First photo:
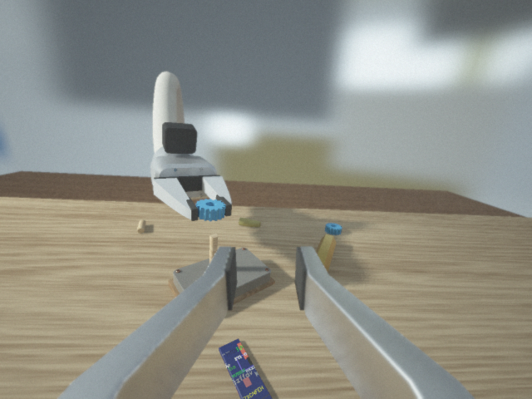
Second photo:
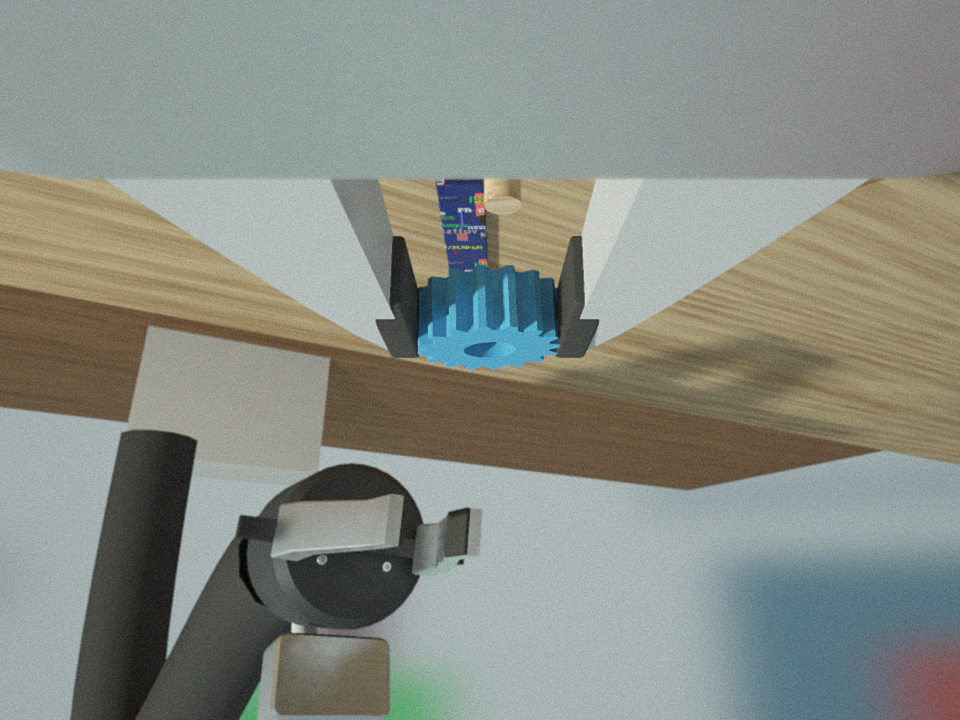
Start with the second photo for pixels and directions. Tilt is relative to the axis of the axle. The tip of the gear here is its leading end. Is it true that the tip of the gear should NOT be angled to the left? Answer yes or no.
yes
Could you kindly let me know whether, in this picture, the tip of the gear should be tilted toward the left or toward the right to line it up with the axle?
The tip should be tilted toward the right.
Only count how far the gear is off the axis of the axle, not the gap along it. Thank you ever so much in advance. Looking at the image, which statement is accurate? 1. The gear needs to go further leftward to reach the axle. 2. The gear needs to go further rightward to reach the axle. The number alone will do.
2
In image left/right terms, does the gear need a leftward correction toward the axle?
No
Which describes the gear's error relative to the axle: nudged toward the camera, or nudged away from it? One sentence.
It's nudged toward the camera.
